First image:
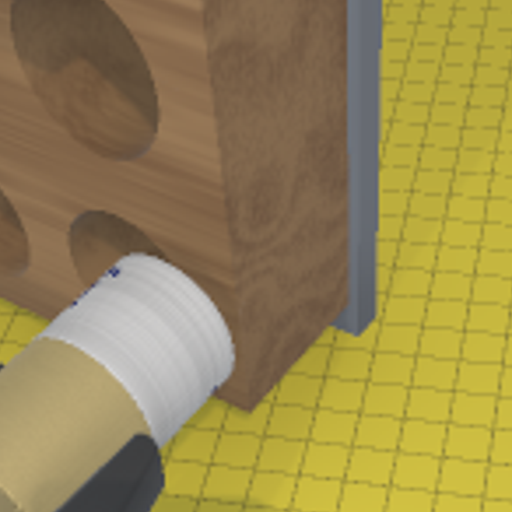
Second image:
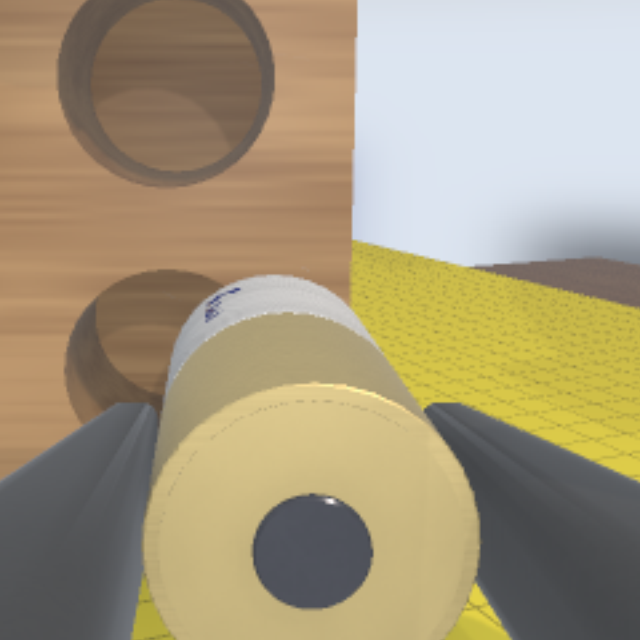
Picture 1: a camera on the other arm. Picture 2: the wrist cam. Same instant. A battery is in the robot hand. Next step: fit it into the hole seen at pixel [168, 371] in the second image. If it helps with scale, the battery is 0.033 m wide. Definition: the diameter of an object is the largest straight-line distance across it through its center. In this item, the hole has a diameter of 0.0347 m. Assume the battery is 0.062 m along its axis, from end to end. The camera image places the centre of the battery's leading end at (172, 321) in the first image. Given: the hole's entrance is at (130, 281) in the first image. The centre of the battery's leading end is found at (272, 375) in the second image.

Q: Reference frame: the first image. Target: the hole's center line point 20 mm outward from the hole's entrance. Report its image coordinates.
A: (72, 335)

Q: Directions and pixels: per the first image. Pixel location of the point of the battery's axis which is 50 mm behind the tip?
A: (19, 474)

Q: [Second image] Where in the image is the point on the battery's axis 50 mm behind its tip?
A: (301, 502)

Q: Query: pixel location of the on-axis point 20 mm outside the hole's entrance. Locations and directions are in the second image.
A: (161, 408)

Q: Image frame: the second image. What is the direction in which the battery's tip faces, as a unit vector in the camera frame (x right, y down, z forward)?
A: [0.00, -0.16, 0.99]

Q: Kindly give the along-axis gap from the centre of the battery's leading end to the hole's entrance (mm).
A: 6 mm

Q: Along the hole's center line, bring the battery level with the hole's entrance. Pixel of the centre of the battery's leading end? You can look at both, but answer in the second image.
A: (270, 365)

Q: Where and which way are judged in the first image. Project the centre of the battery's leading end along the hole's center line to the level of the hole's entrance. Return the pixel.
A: (190, 304)

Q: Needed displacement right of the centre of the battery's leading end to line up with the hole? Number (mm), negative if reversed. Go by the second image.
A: -17

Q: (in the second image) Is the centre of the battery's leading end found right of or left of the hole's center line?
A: Right

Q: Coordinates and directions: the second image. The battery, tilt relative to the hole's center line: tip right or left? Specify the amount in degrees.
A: 0°
